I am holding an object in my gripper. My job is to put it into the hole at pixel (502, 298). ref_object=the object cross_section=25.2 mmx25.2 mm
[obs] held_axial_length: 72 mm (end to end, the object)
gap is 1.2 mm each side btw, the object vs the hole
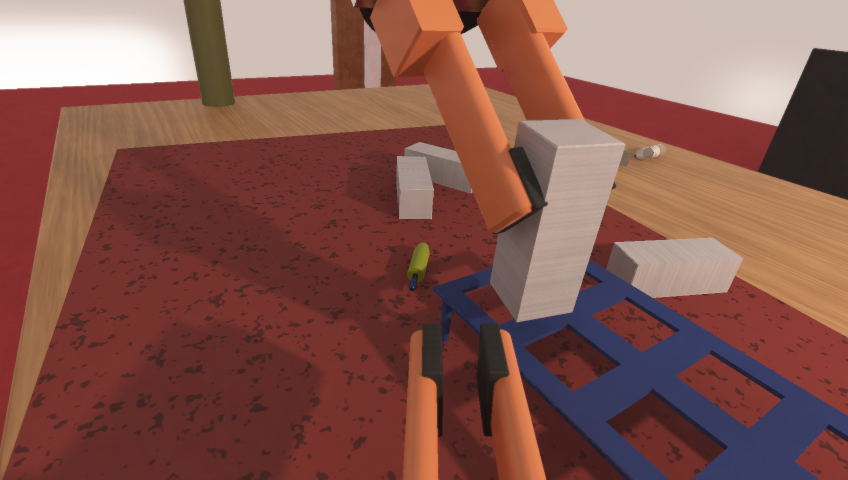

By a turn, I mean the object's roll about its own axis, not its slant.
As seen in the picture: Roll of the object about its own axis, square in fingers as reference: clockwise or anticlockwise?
clockwise
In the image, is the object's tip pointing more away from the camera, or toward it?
away
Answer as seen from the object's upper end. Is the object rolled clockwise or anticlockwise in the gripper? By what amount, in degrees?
14.5° clockwise
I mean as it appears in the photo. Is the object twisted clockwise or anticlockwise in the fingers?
clockwise
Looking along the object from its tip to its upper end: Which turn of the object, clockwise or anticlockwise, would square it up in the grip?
clockwise
